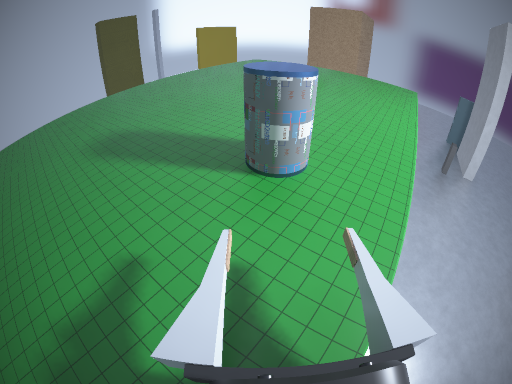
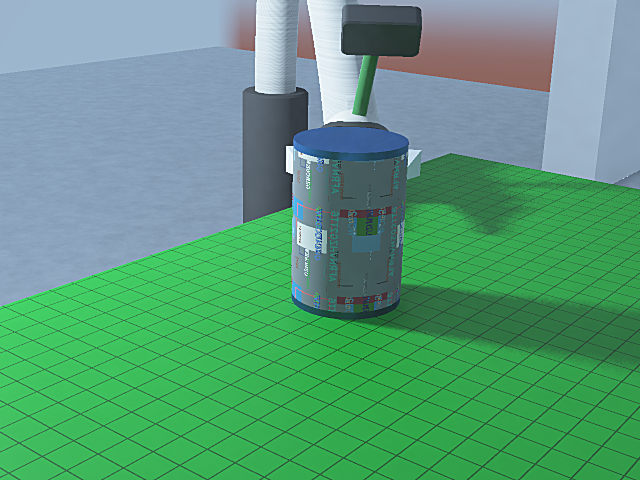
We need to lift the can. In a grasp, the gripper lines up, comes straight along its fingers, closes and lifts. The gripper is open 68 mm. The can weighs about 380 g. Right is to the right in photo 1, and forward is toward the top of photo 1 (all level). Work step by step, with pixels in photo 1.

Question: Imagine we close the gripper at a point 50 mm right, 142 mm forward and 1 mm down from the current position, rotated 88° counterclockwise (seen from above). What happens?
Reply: Open fingertips: (326, 149) and (313, 123)
Their height above the table: 38 mm
Way in: clear.
Between the pads: nothing. They close 8 mm short of it.
Answer: The fingers miss it, and close on air.
